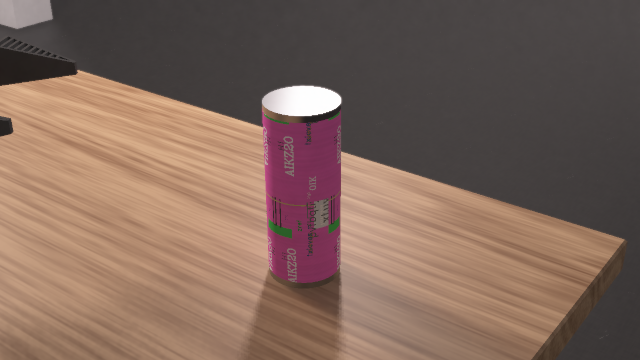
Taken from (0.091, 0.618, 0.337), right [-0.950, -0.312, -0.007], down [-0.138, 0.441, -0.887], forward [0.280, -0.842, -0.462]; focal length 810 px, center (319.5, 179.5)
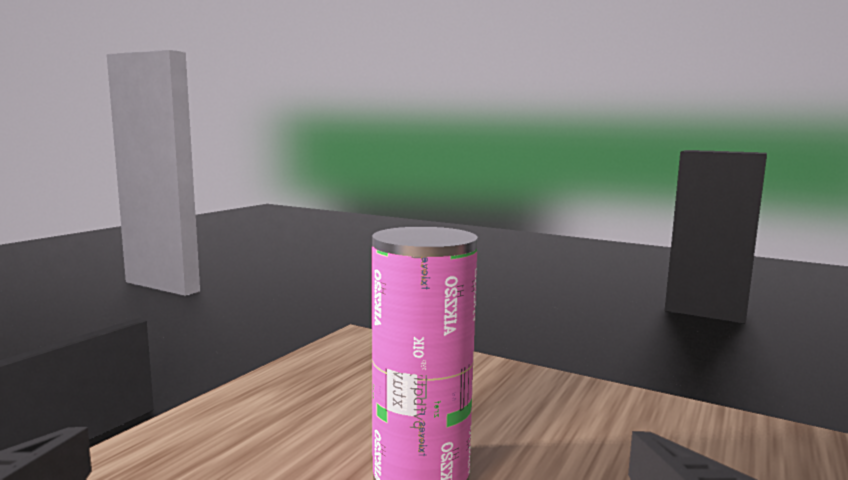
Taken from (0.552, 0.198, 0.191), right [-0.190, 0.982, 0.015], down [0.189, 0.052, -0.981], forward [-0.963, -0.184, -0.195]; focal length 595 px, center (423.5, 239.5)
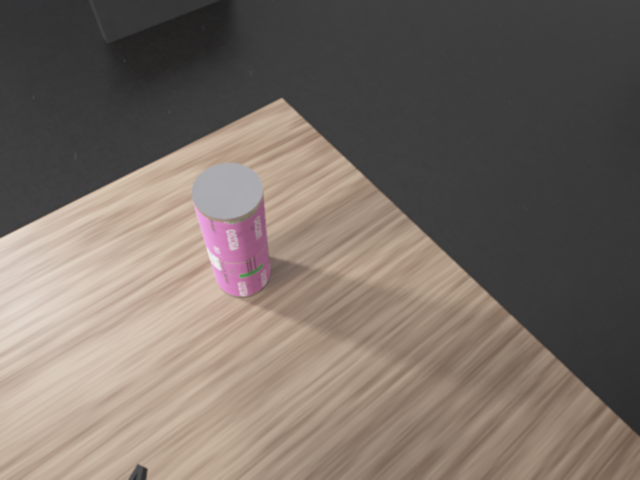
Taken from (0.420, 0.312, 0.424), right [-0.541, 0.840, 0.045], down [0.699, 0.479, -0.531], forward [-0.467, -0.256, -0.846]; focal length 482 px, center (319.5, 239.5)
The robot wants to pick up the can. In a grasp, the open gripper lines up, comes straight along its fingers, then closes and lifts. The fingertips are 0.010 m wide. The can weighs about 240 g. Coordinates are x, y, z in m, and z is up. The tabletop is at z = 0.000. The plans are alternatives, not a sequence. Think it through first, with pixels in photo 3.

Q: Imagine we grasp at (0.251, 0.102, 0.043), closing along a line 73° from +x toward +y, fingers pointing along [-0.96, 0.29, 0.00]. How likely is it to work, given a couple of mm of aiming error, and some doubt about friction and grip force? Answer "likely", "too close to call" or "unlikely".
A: Open fingertips: (181, 186) and (245, 261)
Their height above the table: 0.043 m
Way in: a finger hits the can at (225, 272).
Answer: unlikely

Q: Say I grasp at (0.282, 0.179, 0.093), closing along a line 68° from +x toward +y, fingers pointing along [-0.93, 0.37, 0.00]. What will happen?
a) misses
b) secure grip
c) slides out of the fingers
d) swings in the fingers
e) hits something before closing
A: Open fingertips: (219, 212) and (292, 313)
Their height above the table: 0.093 m
Way in: a finger hits the can at (202, 224).
Answer: e

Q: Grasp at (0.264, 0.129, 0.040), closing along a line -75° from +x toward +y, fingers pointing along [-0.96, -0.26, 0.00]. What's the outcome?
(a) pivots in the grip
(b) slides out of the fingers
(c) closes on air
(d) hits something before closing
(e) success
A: Open fingertips: (171, 230) and (281, 264)
Their height above the table: 0.040 m
Way in: clear.
The fingers overlap it by 0.028 m from their tips.
Width at the pads: 0.052 m
Once gripped, the pads press on it head-on.
Weight: about 240 g
Center of mass: (236, 237)
The pads can hold that.
Answer: e

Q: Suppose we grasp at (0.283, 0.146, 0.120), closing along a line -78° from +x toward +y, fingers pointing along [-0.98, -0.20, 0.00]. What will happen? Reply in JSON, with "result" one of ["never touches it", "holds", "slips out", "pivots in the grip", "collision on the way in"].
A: Open fingertips: (151, 198) and (282, 245)
Their height above the table: 0.120 m
Way in: clear.
The fingers overlap it by 0.005 m from their tips.
They meet a corner or a slope.
That's too steep for friction to hold.
Answer: {"result": "slips out"}

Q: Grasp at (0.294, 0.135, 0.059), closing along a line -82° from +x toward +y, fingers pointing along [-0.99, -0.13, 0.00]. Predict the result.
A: Open fingertips: (153, 240) and (262, 290)
Their height above the table: 0.059 m
Way in: clear.
Between the pads: nothing. They close 0.005 m short of it.
Answer: The fingers miss it, and close on air.
